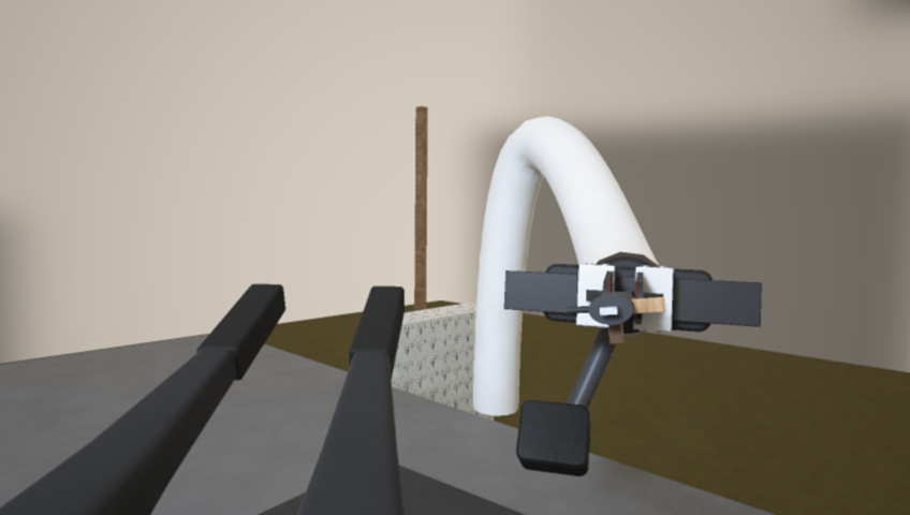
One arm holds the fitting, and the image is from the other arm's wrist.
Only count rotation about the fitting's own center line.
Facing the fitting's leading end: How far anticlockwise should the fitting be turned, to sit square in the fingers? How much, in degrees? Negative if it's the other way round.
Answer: -8

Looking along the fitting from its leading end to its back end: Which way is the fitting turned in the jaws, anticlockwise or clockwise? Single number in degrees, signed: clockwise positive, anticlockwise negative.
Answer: -8

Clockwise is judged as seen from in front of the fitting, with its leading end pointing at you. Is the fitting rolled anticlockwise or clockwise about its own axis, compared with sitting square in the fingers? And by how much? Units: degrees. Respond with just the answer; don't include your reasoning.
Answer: 8° anticlockwise

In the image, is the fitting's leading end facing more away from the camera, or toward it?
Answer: toward
